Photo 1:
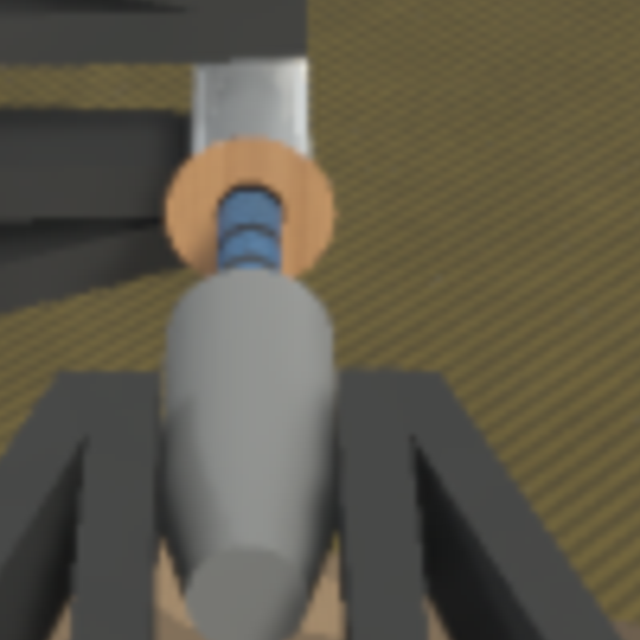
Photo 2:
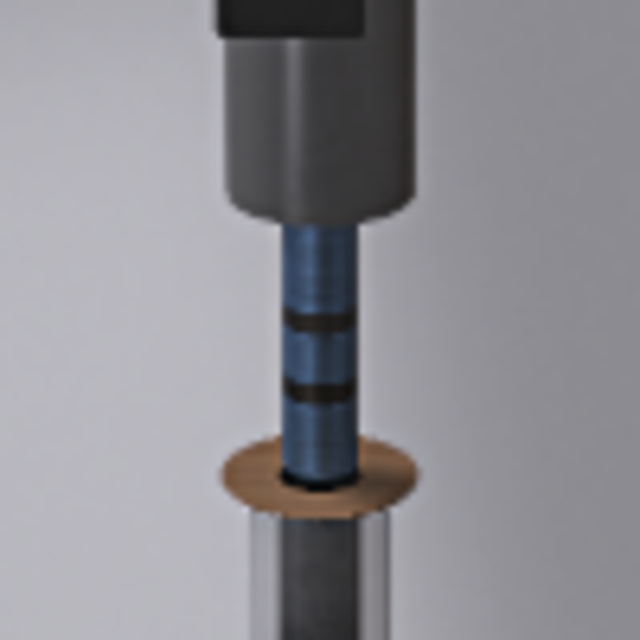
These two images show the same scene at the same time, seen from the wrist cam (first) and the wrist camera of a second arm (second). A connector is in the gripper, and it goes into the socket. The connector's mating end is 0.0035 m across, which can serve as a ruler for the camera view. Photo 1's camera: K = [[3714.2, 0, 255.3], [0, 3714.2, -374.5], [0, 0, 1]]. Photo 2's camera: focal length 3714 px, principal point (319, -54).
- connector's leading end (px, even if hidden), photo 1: (250, 215)
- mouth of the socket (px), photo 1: (250, 213)
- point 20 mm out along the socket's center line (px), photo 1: (250, 401)
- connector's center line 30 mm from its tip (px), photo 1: (248, 512)
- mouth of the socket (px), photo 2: (319, 475)
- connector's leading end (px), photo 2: (320, 472)
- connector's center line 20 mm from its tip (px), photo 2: (320, 66)
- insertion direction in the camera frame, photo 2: [0.00, 0.95, 0.30]
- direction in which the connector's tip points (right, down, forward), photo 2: [0.00, 0.95, 0.31]
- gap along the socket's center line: 0.2 mm
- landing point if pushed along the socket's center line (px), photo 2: (320, 475)
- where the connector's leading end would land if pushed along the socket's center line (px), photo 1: (250, 213)
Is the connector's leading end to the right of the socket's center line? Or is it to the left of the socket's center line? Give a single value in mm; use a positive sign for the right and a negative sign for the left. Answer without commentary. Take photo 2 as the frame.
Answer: 0.0
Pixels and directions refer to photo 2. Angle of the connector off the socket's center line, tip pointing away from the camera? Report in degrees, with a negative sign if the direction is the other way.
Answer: 0
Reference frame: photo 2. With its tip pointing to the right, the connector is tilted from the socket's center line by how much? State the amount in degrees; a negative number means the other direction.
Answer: 0
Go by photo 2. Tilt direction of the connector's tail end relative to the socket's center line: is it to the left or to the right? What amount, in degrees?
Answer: 0°
